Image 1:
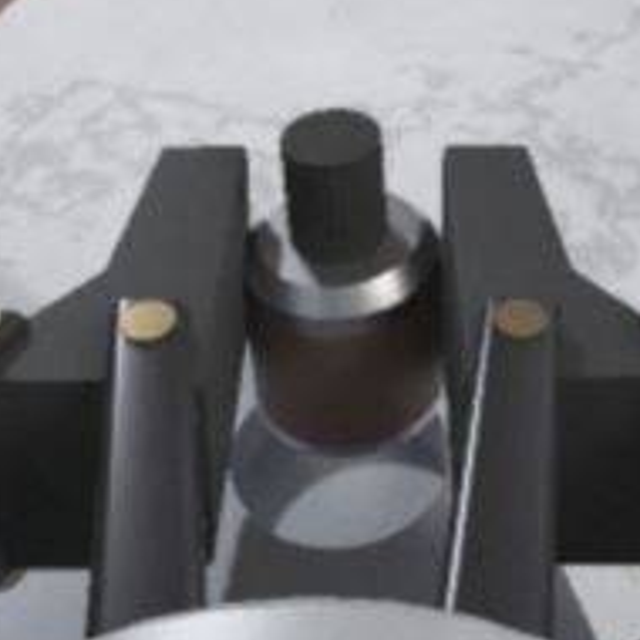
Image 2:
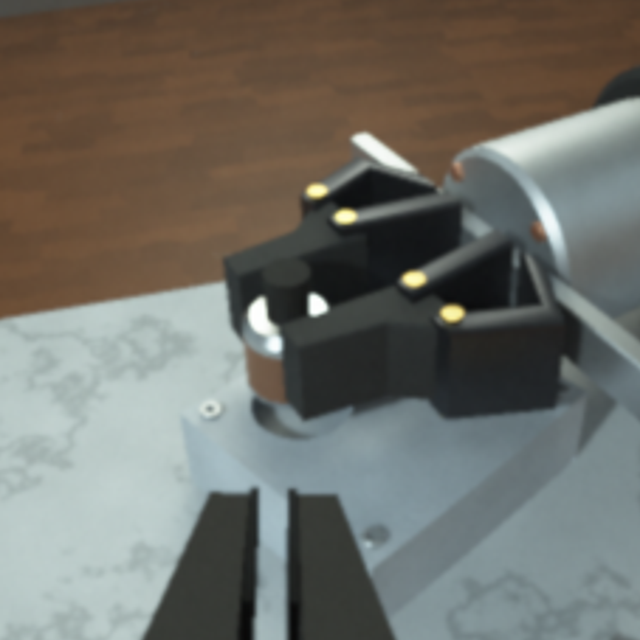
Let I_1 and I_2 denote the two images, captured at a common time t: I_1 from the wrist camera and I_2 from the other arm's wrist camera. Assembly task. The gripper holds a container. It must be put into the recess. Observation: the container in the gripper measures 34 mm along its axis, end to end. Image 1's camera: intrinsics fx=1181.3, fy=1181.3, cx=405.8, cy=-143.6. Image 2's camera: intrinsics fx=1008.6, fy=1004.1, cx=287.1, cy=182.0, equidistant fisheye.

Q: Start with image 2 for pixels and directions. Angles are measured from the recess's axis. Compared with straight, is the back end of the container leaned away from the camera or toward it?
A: Toward the camera
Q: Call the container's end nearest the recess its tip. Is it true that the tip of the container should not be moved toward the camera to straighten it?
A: No
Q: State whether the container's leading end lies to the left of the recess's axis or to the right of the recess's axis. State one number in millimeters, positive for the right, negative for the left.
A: -2.1
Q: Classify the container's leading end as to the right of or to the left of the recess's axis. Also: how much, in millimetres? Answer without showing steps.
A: 2.1 mm left
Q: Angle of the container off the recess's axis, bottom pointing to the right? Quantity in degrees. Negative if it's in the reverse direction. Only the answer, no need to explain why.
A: -1
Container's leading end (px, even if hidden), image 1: [352, 394]
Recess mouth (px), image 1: [340, 450]
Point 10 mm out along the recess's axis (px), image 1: [337, 380]
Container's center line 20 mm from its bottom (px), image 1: [339, 247]
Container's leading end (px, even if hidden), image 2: [291, 382]
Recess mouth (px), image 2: [301, 403]
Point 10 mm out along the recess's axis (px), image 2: [299, 373]
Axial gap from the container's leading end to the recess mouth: 6.5 mm
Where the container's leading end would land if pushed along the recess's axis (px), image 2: [293, 402]
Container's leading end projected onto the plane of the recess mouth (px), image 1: [353, 438]
